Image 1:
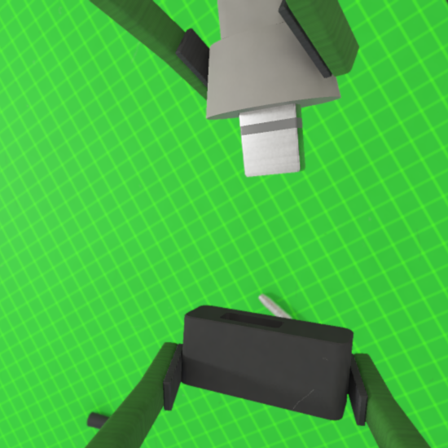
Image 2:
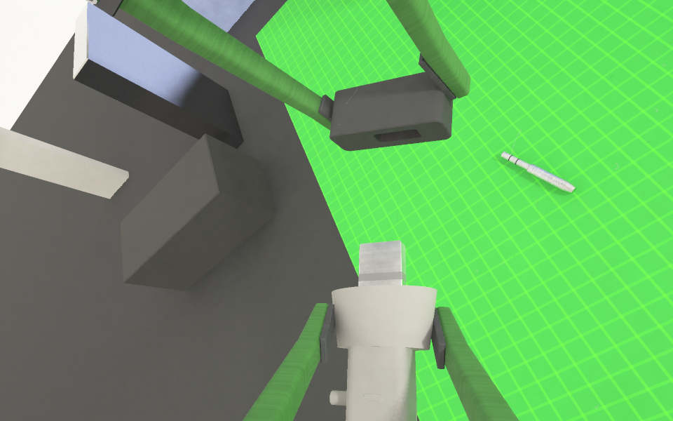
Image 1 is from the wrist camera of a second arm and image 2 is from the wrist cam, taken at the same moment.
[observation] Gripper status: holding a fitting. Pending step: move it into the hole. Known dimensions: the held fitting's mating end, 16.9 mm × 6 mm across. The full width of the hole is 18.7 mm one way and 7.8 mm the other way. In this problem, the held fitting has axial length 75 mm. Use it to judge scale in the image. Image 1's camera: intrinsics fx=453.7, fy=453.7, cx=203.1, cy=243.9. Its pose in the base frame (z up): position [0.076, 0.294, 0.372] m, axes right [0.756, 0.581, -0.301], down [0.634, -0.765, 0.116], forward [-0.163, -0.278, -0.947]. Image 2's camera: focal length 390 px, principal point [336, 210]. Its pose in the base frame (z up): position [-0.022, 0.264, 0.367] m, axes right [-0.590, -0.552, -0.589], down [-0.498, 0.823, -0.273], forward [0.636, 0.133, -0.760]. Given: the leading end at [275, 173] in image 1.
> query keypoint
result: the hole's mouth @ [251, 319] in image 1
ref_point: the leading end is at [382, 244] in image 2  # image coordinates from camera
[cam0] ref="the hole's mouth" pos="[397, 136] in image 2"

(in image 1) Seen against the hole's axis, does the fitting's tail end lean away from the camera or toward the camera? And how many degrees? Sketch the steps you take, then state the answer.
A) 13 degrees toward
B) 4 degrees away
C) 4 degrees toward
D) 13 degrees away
Leading end at [275, 173]
30 mm back along its center line: [266, 66]
If it were straight, that would be at [283, 67]
The difference has a component of 1.9 px toward the camera
At about 0.97 px/mm, that's 1.9 / 0.97 = 2.0 mm
Its tail end leans asin(2.0 / 30) = 4° that way, so its leading end points away from the camera
Answer: C
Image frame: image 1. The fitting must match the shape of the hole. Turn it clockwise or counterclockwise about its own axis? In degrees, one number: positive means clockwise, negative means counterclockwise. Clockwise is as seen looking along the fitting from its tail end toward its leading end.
-6
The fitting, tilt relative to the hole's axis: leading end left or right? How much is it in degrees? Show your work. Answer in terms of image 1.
Leading end at [275, 173]
30 mm back along its center line: [266, 66]
If it were straight, that would be at [283, 67]
The difference has a component of 17.1 px left
At about 3.57 px/mm, that's 17.1 / 3.57 = 4.8 mm
Its tail end leans asin(4.8 / 30) = 9° that way, so its leading end points right
Answer: right, 9 degrees
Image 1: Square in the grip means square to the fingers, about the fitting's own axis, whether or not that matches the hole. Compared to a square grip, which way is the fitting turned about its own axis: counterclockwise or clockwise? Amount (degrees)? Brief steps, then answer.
Across its leading end, its midline runs from [249, 176] to [301, 171]
Square in the fingers, that would run from [254, 175] to [297, 171]
So it's rolled about 18° counterclockwise
Answer: counterclockwise, 18 degrees
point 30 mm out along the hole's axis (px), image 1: [258, 221]
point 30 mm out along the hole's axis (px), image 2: [391, 207]
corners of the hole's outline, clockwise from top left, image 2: [372, 135], [415, 128], [422, 137], [380, 142]
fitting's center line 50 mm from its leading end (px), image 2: [381, 386]
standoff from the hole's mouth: 44.2 mm
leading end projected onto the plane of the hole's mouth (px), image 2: [391, 138]
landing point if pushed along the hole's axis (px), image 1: [263, 320]
